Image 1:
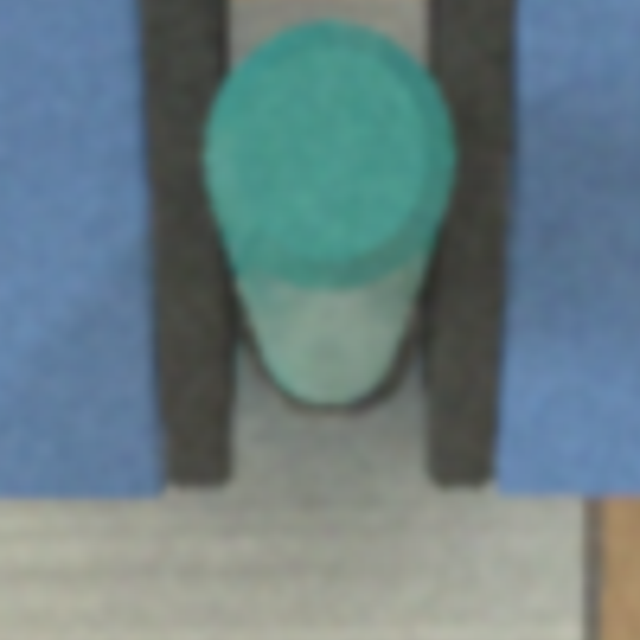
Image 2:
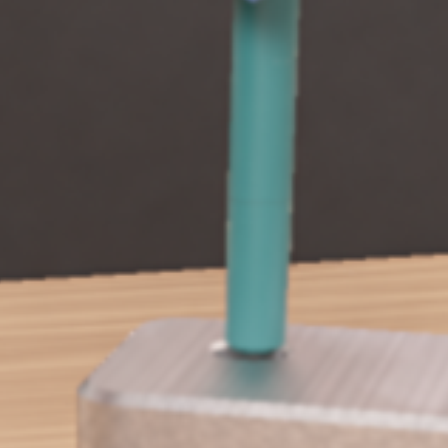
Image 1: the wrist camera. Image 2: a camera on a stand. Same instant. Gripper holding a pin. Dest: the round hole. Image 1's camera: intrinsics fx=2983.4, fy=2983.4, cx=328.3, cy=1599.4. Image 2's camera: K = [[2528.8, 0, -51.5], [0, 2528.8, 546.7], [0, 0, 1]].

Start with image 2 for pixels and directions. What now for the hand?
It's lined up and straight, so push it straight in.
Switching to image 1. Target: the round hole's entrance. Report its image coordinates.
(329, 320)
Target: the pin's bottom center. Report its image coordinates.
(328, 331)
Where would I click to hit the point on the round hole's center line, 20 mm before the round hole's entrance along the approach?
(330, 280)
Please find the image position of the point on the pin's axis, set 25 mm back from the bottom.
(328, 280)
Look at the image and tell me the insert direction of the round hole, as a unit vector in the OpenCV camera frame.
[0.00, -0.33, 0.94]
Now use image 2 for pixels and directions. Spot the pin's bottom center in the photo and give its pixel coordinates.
(255, 348)
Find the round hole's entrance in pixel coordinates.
(250, 349)
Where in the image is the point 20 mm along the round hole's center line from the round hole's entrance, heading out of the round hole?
(257, 130)
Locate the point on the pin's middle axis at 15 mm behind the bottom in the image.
(260, 185)
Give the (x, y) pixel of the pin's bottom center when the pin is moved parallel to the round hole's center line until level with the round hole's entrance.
(255, 350)
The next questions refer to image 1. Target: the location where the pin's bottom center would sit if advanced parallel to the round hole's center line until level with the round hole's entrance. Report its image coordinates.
(328, 331)
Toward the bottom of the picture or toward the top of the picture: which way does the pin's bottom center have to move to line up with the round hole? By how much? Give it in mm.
0 mm
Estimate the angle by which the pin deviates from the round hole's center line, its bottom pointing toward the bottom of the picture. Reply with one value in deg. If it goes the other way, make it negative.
0
